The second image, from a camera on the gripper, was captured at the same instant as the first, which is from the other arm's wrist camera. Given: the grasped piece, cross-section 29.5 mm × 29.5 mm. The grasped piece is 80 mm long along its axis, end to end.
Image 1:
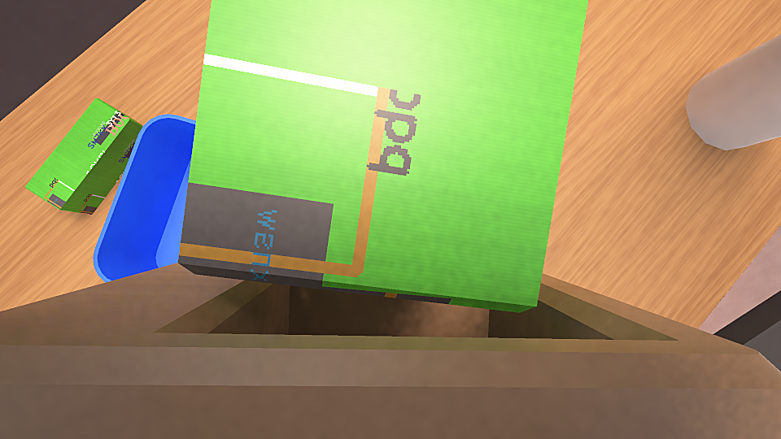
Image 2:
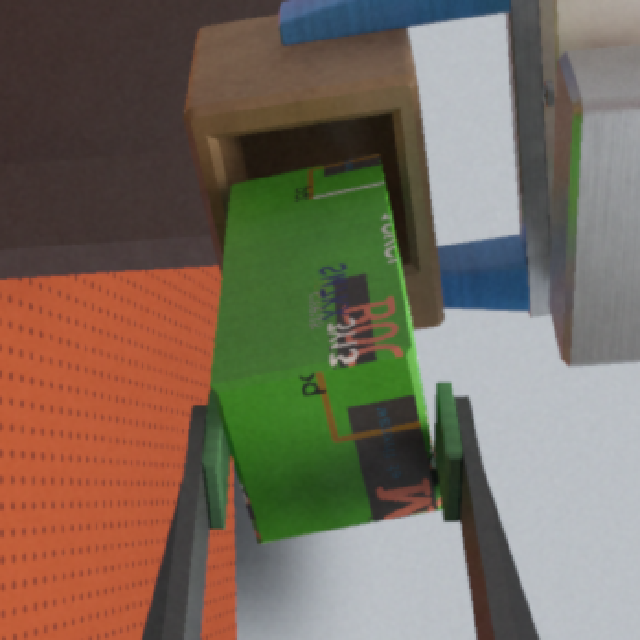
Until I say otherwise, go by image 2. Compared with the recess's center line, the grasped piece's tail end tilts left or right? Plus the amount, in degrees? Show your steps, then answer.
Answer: Tip at [320, 235]
50 mm back along its center line: [326, 355]
If it were straight, that would be at [324, 383]
The difference has a component of 2.7 px right
At about 5.91 px/mm, that's 2.7 / 5.91 = 0.5 mm
Its tail end leans asin(0.5 / 50) = 1° that way, so its tip points left
Answer: 1 degree right
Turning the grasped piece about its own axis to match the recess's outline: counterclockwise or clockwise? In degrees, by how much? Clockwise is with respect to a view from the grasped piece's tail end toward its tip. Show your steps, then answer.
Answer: Across its tip, its midline runs from [254, 249] to [387, 221]
Matched to the recess, that would run from [253, 246] to [388, 225]
So it's rolled about 3° counterclockwise
Answer: 3 degrees clockwise
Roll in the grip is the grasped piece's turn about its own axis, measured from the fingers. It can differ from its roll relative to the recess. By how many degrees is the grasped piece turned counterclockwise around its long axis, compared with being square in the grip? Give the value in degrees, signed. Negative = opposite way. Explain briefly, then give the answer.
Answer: Across its tip, its midline runs from [254, 249] to [387, 221]
Square in the fingers, that would run from [252, 238] to [388, 233]
So it's rolled about 10° counterclockwise
Answer: 10
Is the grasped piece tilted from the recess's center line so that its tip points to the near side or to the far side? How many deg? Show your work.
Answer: Tip at [320, 235]
50 mm back along its center line: [326, 355]
If it were straight, that would be at [324, 383]
The difference has a component of 26.8 px to the near side
At about 4.79 px/mm, that's 26.8 / 4.79 = 5.6 mm
Its tail end leans asin(5.6 / 50) = 6° that way, so its tip points to the far side
Answer: 6 degrees to the far side
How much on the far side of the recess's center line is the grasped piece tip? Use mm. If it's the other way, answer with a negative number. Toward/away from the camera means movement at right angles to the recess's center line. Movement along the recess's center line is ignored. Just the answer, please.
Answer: 5.2
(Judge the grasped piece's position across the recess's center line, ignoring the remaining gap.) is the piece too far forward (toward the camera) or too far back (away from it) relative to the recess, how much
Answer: too far back, 5.2 mm
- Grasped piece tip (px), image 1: [360, 264]
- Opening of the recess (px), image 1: [402, 283]
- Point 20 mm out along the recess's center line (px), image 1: [409, 119]
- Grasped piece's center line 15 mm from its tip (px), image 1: [378, 142]
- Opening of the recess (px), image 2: [318, 207]
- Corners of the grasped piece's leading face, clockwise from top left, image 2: [237, 186], [374, 157], [399, 282], [269, 308]
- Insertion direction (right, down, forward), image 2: [-0.01, -0.62, 0.78]
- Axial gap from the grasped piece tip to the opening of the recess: 2.1 mm
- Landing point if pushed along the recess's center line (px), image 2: [320, 230]
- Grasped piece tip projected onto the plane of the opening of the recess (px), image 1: [360, 281]
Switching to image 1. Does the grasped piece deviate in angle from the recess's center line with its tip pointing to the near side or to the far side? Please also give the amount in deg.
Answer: 1 degree to the far side
